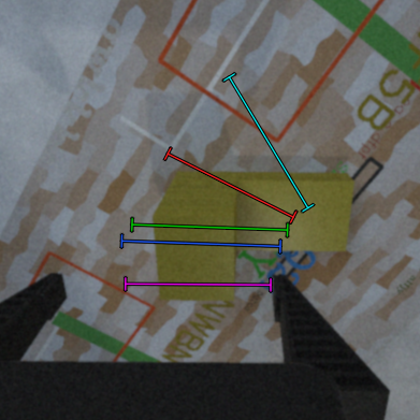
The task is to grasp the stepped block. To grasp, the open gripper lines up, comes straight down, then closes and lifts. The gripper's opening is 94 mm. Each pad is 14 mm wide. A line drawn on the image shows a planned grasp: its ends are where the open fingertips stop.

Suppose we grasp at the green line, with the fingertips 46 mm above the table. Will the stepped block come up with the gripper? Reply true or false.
true
